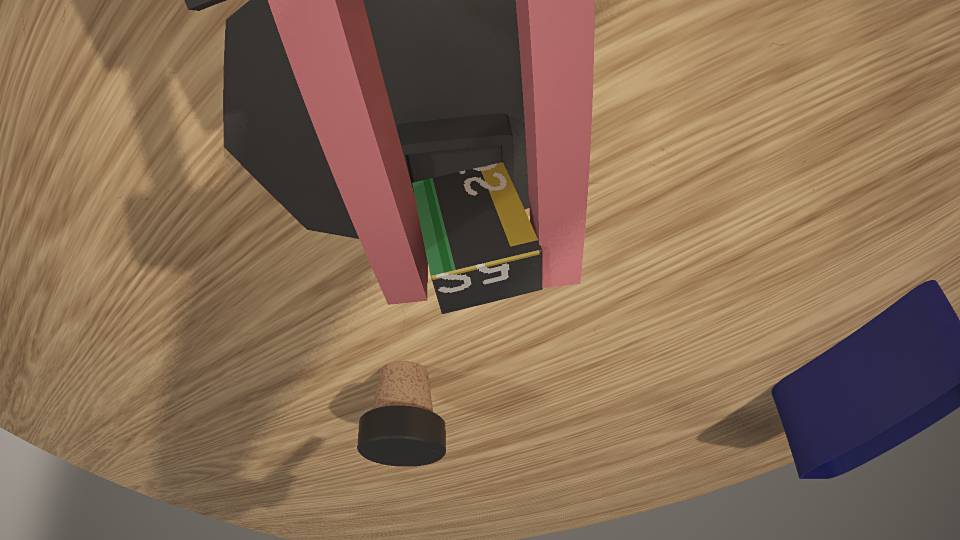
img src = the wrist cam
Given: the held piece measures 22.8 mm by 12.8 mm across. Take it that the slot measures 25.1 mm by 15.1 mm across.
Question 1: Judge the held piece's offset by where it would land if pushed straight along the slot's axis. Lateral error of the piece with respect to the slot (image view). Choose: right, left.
Right
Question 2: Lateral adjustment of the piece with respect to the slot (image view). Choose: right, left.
Left
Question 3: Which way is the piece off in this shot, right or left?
It's off to the right.
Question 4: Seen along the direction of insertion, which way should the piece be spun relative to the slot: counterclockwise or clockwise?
It should be spun clockwise.
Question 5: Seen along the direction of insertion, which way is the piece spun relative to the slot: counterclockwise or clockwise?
It's spun counterclockwise.
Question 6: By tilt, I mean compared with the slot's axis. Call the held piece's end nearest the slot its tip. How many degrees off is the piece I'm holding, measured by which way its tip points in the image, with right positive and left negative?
-9.5°
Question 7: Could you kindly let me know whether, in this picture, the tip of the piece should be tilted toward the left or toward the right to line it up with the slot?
The tip should be tilted toward the right.
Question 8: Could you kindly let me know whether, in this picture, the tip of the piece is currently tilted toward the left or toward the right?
The tip is tilted toward the left.
